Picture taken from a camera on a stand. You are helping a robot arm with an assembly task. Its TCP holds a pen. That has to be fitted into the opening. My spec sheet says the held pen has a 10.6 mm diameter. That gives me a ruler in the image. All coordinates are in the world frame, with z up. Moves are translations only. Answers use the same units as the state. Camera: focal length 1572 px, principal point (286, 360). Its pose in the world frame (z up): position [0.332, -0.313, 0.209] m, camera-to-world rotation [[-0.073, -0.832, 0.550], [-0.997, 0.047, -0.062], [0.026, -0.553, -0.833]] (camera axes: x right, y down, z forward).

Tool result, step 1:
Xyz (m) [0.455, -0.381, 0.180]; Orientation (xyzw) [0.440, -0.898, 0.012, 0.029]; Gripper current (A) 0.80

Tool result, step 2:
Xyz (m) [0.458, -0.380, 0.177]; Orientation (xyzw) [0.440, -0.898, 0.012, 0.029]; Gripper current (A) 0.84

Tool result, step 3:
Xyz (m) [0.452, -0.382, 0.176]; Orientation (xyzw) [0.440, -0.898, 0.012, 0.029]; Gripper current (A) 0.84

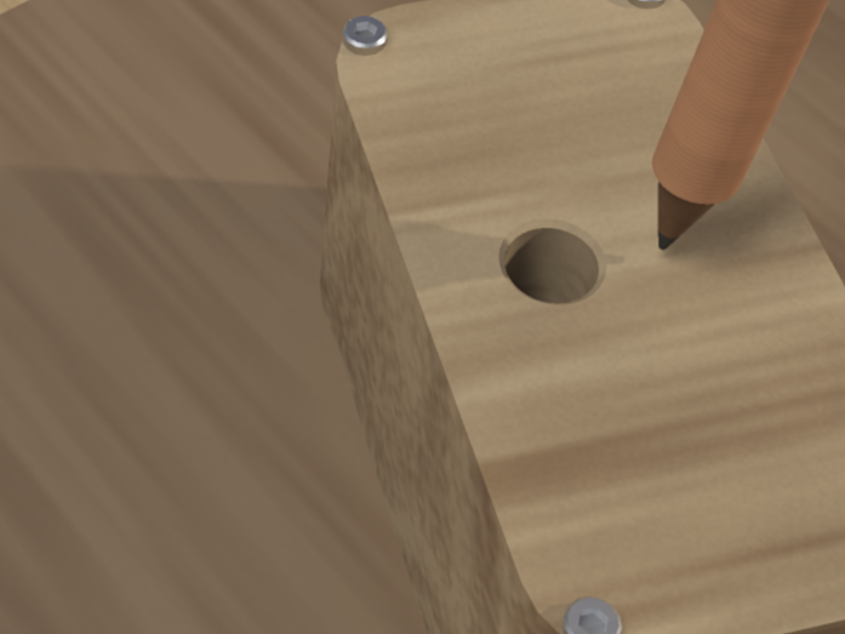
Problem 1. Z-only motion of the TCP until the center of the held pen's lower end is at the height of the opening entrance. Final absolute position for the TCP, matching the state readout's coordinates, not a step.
[0.452, -0.382, 0.173]

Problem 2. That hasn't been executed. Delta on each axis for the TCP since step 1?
[-0.003, -0.001, -0.004]

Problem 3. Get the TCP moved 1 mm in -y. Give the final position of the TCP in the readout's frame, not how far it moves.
[0.452, -0.383, 0.176]
